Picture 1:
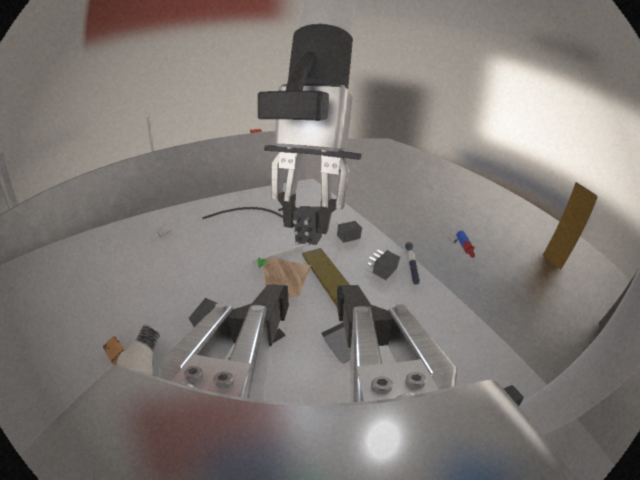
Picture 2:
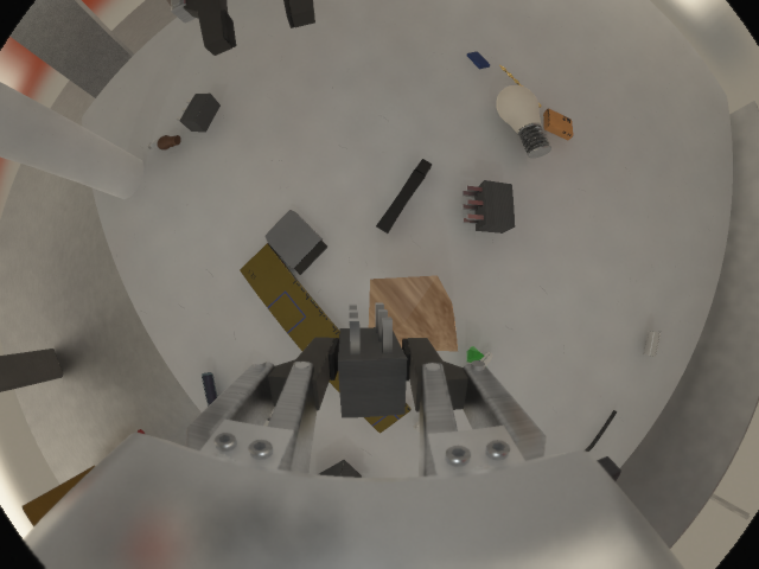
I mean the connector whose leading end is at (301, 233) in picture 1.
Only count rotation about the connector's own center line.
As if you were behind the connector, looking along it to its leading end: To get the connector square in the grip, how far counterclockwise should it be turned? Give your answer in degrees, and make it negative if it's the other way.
7

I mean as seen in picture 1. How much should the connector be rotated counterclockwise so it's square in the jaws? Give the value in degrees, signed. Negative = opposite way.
-7

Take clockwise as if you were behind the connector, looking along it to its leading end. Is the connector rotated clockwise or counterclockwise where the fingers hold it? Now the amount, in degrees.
Clockwise, 7 degrees

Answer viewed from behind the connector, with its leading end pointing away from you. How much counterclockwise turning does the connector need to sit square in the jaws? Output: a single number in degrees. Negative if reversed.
7
